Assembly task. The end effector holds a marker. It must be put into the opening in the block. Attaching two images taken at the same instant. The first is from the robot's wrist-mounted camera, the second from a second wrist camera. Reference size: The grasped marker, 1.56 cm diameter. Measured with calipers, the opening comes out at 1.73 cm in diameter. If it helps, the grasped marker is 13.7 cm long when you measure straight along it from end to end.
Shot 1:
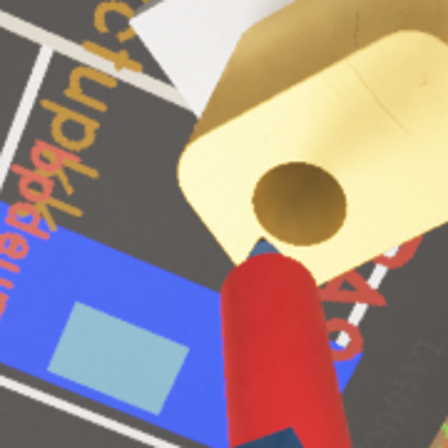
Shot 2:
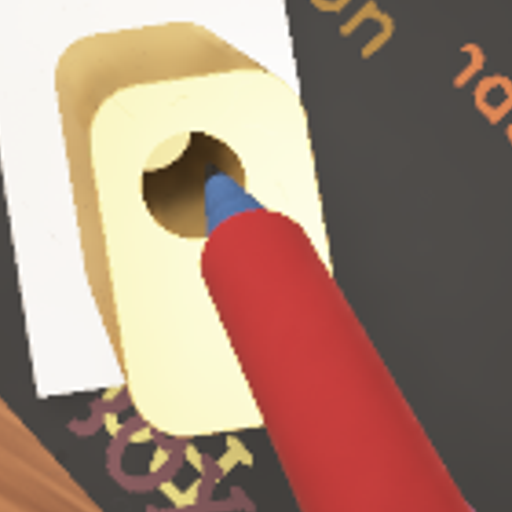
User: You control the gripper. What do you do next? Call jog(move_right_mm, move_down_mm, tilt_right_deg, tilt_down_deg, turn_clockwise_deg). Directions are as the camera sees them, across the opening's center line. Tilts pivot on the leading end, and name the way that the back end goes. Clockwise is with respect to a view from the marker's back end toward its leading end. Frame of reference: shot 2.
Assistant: jog(-0.3, 5.4, -2, -15, 0)
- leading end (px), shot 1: (261, 240)
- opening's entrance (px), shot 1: (299, 204)
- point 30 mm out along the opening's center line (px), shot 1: (272, 291)
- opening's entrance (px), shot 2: (194, 185)
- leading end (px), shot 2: (209, 167)
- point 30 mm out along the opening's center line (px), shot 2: (238, 242)
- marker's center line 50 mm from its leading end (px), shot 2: (317, 381)
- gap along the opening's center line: 10.2 mm
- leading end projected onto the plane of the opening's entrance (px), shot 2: (195, 151)
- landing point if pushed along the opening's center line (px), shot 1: (271, 212)
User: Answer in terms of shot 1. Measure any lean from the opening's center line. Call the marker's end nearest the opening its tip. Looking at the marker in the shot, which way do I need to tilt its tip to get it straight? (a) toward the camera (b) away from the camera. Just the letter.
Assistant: a
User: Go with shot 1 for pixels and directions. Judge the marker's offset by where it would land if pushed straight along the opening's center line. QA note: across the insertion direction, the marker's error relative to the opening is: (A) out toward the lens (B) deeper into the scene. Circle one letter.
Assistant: B
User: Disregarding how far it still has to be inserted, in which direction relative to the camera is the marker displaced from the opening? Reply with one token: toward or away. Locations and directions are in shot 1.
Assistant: away
